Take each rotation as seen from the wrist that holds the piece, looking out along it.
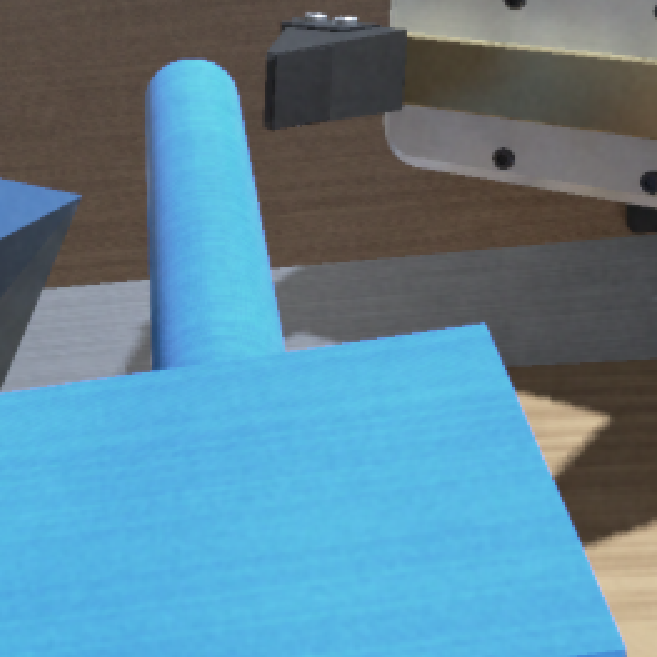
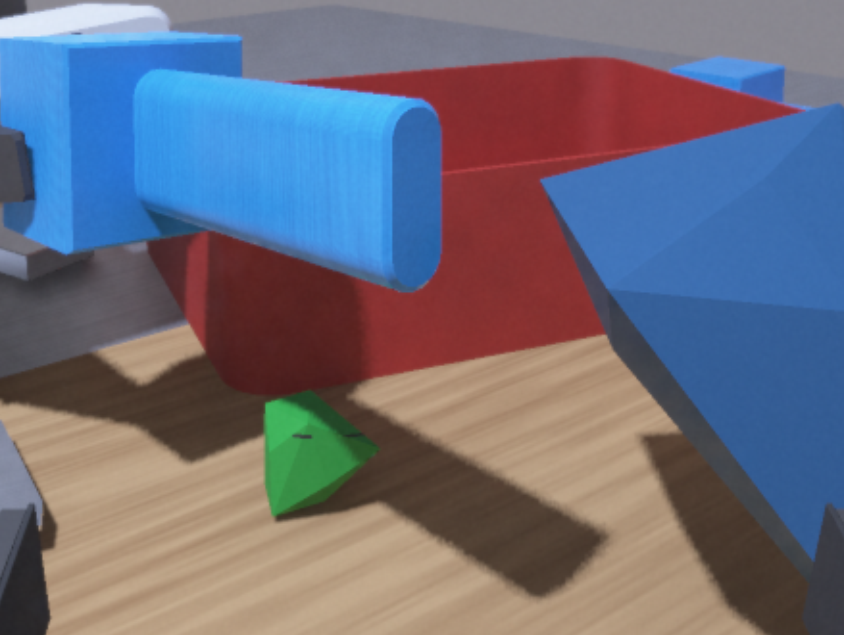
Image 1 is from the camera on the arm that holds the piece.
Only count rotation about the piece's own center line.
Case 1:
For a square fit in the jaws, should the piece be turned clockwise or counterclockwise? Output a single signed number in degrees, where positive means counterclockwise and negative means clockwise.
-8.7

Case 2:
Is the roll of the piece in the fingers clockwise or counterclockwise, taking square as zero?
Counterclockwise
